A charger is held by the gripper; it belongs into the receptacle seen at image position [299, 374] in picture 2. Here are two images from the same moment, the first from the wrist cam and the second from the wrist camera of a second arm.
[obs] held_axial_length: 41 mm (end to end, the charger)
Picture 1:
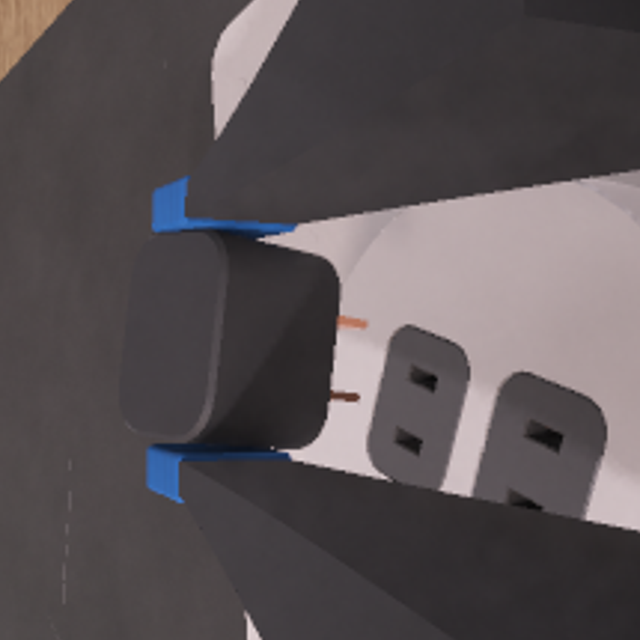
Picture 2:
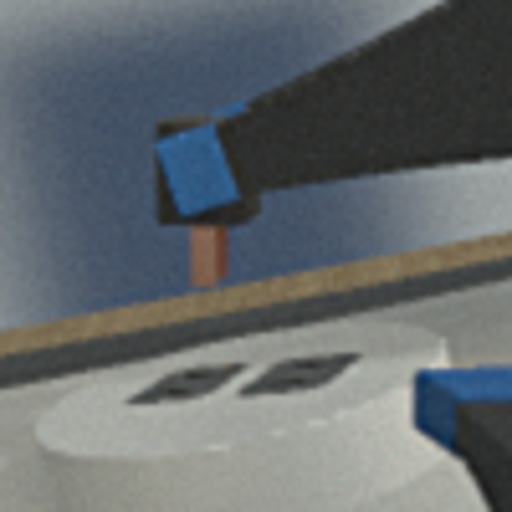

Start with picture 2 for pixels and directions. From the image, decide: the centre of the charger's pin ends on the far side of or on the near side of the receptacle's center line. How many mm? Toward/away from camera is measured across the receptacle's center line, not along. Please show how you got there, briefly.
Picture 2: leading end at (209, 282), receptacle at (299, 374)
Picture 1: leading end at (350, 360), receptacle at (532, 470)
Let g be the gap along the axis, d the offset away from picture 2's camera, and s the offset to the right in picture 2
s ≈ -16.5 mm
In picture 2 it looks 27.0 mm out along the axis: 0.97 g + 0.24 d + 0.01 s = 27.0
In picture 1 it looks -19.0 mm across the axis (down is positive): -0.99 d - 0.11 s = -19.0
Solving: g = 22.8 mm, d = 21.0 mm
Answer: far side, 21.0 mm

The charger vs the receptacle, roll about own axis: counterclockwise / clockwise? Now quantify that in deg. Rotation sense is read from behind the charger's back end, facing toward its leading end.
counterclockwise, 15°

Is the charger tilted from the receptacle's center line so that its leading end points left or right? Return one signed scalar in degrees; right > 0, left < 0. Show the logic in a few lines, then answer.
Leading end at (209, 282)
30 mm back along its center line: (209, 163)
If it were straight, that would be at (184, 166)
The difference has a component of 24.9 px right
At about 4.01 px/mm, that's 24.9 / 4.01 = 6.2 mm
Its back end leans asin(6.2 / 30) = 12° that way, so its leading end points left
Answer: -12
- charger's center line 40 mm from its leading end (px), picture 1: (172, 333)
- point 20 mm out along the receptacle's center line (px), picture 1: (440, 470)
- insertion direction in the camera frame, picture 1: [0.89, 0.05, 0.45]
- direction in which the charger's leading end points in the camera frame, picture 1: [0.78, 0.10, 0.62]
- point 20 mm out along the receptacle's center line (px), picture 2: (281, 294)
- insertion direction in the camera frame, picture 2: [0.19, 0.98, 0.10]
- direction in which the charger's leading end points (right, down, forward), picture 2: [-0.01, 1.00, 0.06]
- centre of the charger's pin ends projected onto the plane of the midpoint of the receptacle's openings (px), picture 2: (229, 368)
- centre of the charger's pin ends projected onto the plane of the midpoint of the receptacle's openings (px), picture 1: (450, 367)

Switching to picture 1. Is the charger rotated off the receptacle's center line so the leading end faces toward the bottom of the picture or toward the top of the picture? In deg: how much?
down, 3°
